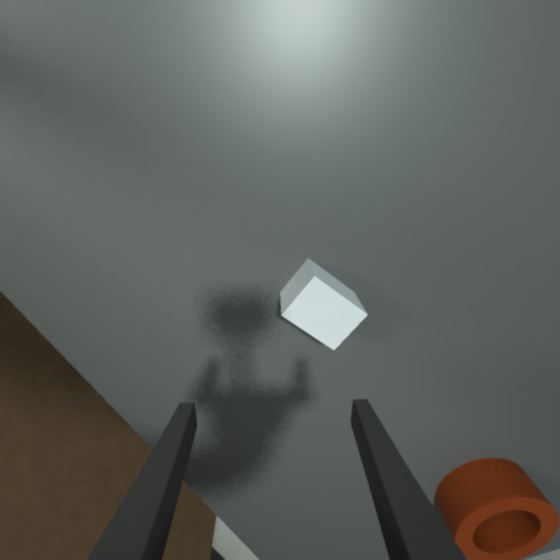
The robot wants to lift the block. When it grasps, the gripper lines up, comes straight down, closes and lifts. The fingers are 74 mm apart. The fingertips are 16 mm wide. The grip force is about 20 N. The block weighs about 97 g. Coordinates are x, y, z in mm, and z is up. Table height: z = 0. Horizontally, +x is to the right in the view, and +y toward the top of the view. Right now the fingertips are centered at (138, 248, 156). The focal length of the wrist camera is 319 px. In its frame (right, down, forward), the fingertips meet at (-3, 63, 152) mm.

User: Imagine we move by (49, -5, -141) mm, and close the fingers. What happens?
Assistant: A finger hits the block on the way in.

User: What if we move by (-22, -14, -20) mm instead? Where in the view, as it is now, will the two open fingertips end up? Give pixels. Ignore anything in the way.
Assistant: (166, 407) and (301, 404)

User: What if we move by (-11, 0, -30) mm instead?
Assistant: (187, 373) and (319, 371)
